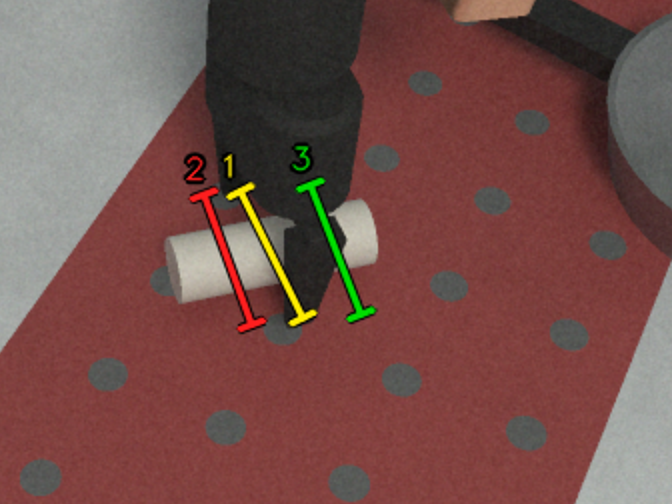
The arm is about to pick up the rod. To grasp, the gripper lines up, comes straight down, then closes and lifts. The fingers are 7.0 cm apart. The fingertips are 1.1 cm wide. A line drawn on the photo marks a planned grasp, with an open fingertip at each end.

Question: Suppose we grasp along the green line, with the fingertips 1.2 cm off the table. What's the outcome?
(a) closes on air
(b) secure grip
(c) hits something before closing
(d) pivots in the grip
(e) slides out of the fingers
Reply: b
